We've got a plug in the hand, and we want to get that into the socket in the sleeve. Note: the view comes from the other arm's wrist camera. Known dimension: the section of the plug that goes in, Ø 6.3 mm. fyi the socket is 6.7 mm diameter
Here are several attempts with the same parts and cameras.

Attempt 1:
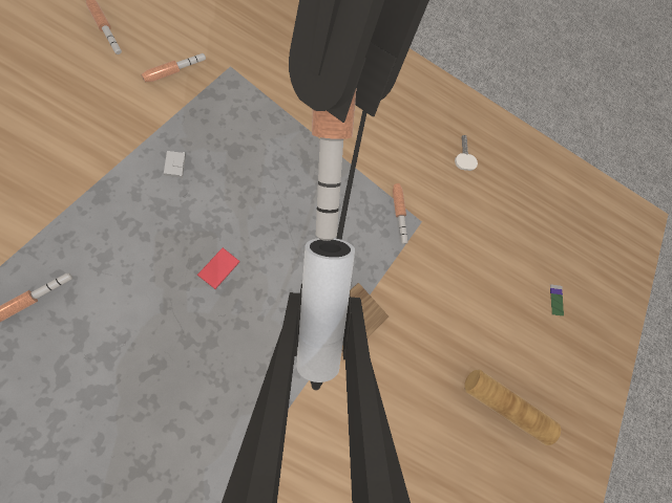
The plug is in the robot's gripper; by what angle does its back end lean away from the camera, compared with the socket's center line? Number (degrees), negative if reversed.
0
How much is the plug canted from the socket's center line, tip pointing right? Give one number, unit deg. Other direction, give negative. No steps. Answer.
2
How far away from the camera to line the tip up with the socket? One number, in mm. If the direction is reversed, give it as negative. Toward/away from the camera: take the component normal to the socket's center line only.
0.7
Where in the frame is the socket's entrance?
(330, 247)
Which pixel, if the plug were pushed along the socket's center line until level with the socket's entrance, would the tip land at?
(325, 248)
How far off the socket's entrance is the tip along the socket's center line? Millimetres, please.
3.5 mm

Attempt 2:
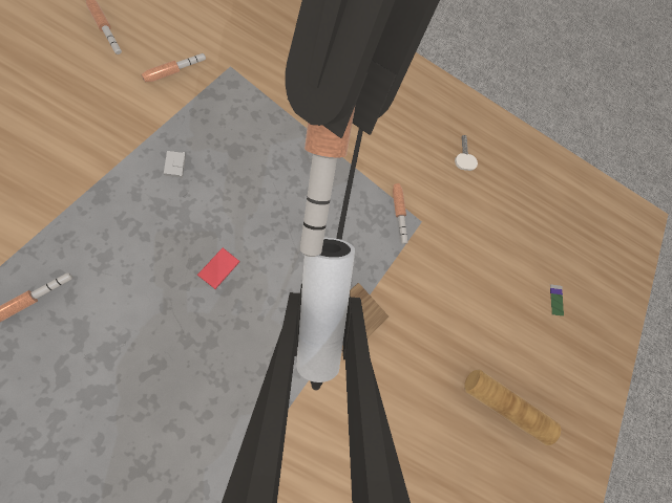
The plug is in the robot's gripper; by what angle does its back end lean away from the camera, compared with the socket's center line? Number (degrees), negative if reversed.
-1
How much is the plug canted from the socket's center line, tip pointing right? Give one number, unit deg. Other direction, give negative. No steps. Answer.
-4
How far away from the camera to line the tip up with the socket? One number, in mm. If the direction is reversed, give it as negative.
5.6
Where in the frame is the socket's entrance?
(330, 247)
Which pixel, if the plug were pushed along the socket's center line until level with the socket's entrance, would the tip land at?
(310, 254)
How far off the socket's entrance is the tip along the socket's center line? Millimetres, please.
0.3 mm

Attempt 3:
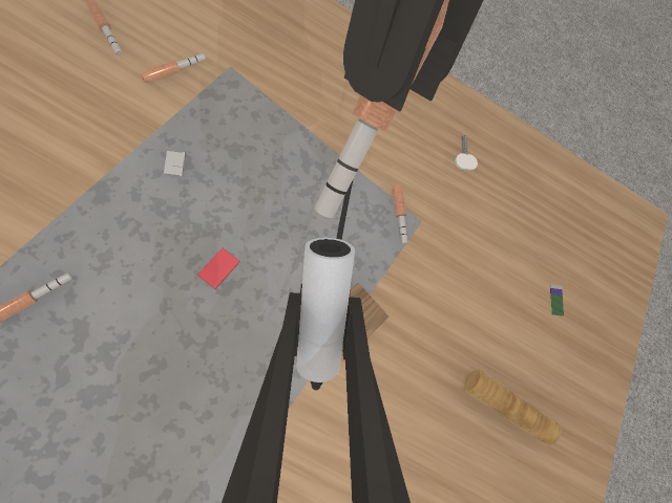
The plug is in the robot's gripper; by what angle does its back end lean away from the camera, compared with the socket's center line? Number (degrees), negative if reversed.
1
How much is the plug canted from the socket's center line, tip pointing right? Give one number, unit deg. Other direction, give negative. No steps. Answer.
-20
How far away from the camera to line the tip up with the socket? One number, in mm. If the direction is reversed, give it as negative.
-2.8
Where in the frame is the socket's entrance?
(330, 247)
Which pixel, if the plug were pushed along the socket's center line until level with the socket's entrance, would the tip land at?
(320, 243)
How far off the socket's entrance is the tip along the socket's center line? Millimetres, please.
9.4 mm

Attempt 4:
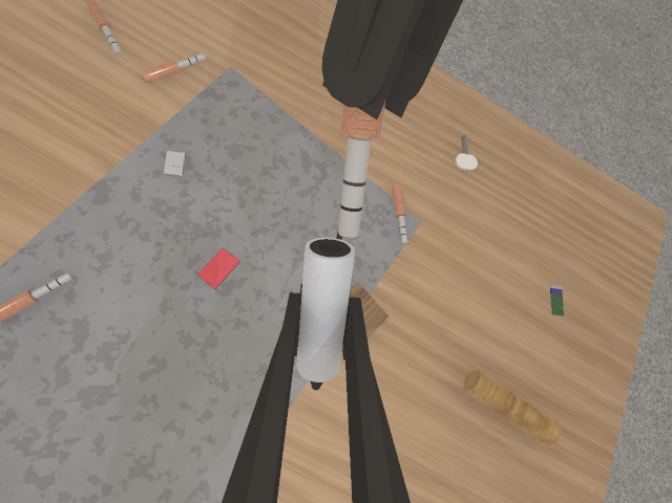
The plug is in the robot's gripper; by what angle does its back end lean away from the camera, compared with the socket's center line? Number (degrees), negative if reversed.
0
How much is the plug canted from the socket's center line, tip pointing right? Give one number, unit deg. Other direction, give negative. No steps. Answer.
0
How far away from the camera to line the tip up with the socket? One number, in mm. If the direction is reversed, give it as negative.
-1.0
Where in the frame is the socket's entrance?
(330, 247)
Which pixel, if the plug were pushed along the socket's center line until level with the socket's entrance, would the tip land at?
(346, 248)
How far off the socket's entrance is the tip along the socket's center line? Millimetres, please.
4.2 mm

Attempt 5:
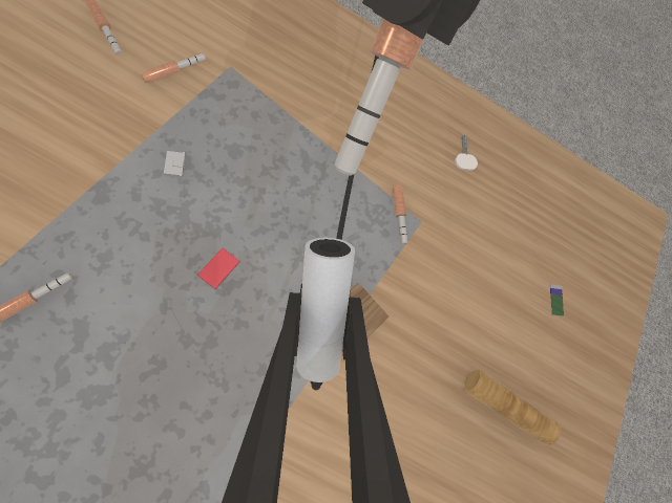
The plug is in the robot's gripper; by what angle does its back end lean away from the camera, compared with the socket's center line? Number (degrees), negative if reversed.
2
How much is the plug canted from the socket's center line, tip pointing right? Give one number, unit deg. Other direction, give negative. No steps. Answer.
-17
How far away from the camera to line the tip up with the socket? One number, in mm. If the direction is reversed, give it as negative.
1.2
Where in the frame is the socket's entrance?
(330, 247)
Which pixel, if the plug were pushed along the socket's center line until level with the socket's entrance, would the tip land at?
(335, 250)
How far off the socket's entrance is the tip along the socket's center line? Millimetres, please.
24.1 mm

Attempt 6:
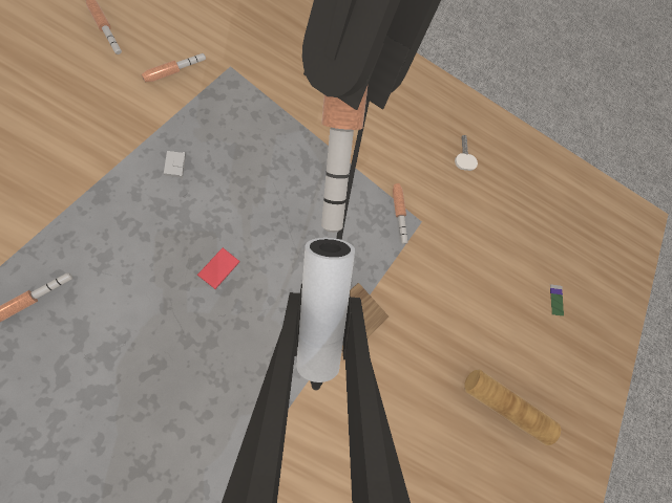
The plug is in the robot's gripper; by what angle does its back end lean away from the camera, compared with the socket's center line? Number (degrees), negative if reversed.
0
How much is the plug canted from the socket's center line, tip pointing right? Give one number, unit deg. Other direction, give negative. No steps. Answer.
0
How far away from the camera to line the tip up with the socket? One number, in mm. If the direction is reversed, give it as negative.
-0.1
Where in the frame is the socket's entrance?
(330, 247)
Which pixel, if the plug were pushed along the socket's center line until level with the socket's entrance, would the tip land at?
(329, 247)
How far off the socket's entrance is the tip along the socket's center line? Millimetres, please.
6.1 mm

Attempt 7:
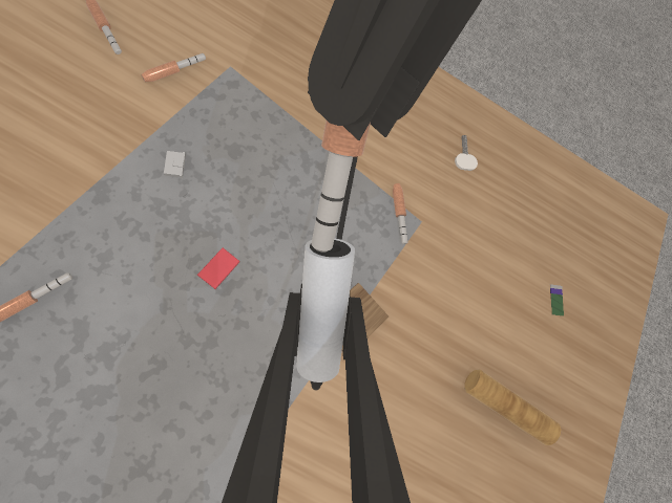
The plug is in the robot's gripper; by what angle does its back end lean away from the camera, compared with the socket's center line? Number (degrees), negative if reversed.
-4
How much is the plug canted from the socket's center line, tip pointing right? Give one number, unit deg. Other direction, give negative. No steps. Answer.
-6
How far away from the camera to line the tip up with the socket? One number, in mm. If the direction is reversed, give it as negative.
3.6
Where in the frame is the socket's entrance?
(330, 247)
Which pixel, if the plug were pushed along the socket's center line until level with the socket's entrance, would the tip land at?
(320, 252)
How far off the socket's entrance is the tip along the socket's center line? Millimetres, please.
1.4 mm

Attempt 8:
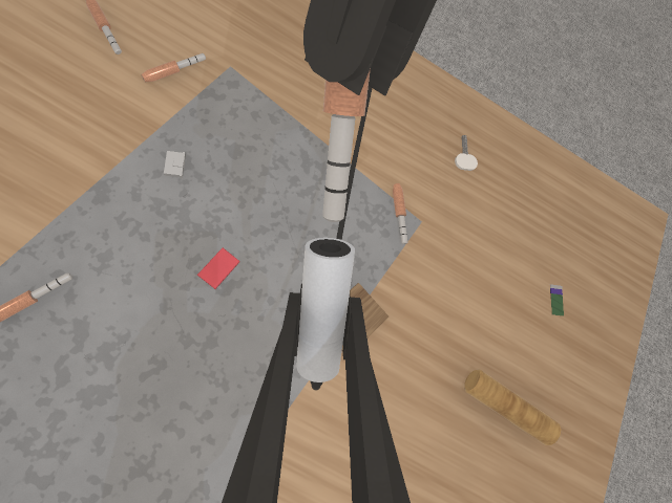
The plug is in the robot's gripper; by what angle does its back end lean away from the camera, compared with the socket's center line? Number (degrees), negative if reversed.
0
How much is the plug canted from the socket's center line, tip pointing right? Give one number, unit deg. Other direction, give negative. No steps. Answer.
0
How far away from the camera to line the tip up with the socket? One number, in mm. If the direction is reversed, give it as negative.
0.0
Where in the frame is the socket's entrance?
(330, 247)
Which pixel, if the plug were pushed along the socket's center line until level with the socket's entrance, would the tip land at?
(330, 247)
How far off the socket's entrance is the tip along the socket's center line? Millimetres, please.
9.4 mm
